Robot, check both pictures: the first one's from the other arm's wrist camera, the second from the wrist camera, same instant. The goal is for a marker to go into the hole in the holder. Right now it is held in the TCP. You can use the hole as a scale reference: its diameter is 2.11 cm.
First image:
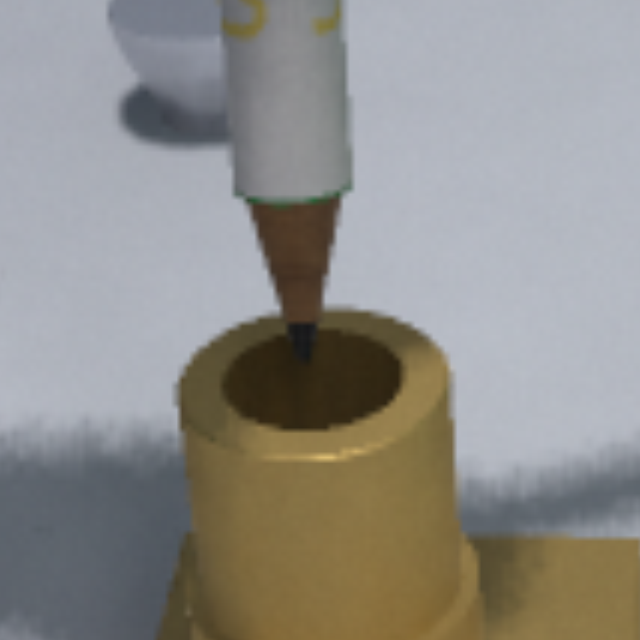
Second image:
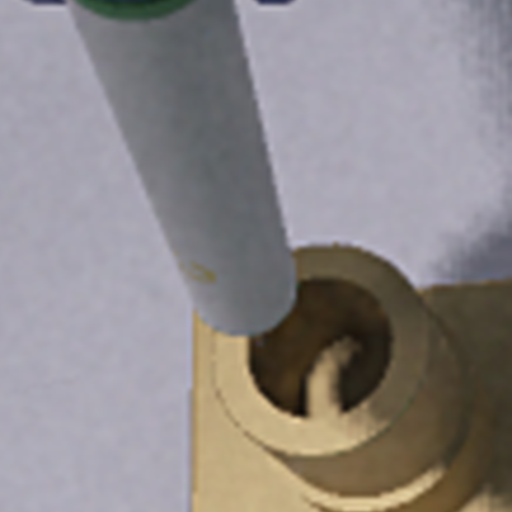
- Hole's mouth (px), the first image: (312,378)
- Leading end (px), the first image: (304,360)
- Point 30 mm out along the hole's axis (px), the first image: (292,149)
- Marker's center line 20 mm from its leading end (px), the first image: (293,191)
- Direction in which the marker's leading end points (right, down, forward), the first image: [0.07, 0.95, 0.31]
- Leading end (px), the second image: (260,339)
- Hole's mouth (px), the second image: (319,347)
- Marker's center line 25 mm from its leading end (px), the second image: (240,274)
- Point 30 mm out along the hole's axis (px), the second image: (259,275)
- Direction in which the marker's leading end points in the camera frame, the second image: [-0.13, 0.32, 0.94]
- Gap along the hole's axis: 7 mm
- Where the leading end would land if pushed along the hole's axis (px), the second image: (274,353)
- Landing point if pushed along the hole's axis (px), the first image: (309,410)

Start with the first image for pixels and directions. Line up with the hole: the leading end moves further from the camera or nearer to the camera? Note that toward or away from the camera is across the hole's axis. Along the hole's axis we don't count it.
Further

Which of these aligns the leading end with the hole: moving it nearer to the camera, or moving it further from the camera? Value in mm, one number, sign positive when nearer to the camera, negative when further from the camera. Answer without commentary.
-7

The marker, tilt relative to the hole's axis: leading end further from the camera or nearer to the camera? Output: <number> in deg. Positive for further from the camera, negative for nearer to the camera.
-10

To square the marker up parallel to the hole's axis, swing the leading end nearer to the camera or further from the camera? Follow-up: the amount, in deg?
10° further

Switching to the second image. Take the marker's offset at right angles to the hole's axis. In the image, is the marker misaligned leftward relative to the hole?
Yes

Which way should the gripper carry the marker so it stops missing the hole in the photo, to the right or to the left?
It should carry it to the right.
